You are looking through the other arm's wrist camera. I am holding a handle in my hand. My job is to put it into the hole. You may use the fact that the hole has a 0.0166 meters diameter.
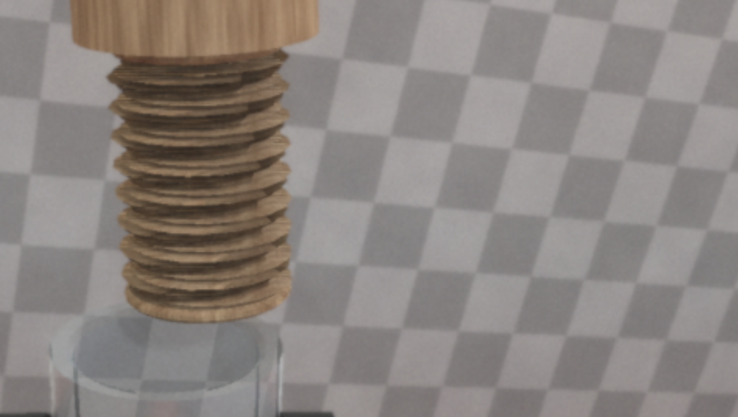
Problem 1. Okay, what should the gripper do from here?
Tilt the handle's back end 3° right and 3° towards the camera, pivoting on its tip. Shift the handle 0.0038 m left and 0.0069 m towards the camera. Then slide it straight in.
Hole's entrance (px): (166, 345)
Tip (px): (208, 294)
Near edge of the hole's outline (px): (165, 389)
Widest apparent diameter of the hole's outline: 187 px
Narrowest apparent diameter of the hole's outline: 82 px
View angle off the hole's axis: 64°
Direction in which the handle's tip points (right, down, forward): [0.03, 0.92, 0.40]
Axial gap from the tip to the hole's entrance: 0.0019 m
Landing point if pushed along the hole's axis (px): (208, 313)
